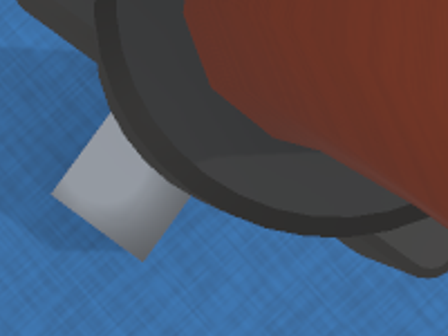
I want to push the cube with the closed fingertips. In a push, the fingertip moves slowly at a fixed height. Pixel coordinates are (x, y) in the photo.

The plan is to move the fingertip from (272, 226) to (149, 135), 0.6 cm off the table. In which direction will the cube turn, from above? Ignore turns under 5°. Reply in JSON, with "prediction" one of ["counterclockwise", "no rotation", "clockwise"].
{"prediction": "counterclockwise"}
